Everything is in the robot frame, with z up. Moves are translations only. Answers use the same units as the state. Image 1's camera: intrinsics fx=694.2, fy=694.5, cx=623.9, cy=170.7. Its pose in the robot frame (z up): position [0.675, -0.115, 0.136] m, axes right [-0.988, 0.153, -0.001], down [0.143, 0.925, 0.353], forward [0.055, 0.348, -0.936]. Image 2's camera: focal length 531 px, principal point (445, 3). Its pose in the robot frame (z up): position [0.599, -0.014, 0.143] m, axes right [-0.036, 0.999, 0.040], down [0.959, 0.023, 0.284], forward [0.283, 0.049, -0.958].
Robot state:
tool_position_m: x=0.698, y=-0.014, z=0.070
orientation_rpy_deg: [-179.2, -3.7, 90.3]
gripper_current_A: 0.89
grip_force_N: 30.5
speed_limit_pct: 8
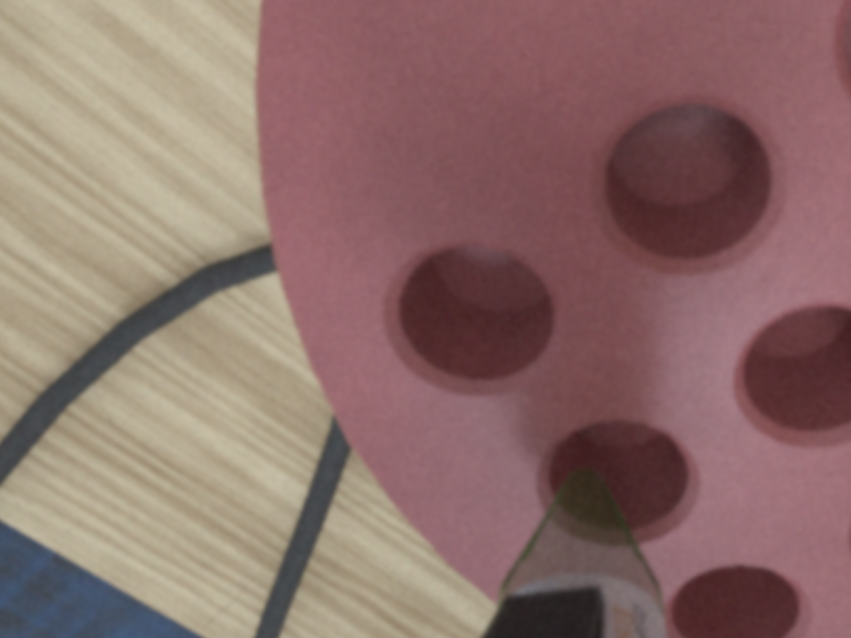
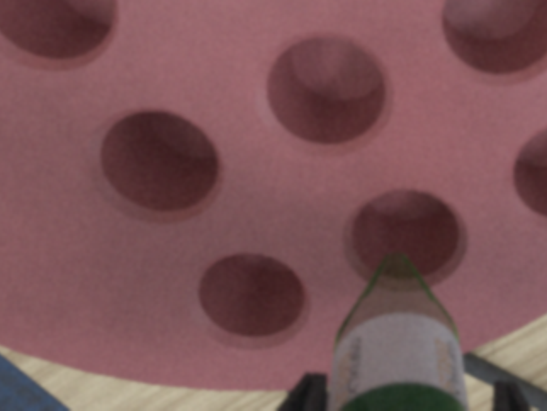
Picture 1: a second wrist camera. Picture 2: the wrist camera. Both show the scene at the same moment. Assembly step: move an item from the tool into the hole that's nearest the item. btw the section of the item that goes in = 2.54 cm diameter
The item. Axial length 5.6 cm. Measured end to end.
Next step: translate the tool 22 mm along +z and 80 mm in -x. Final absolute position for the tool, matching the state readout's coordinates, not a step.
x=0.618, y=-0.014, z=0.092
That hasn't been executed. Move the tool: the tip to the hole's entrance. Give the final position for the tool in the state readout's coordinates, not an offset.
x=0.692, y=-0.012, z=0.070
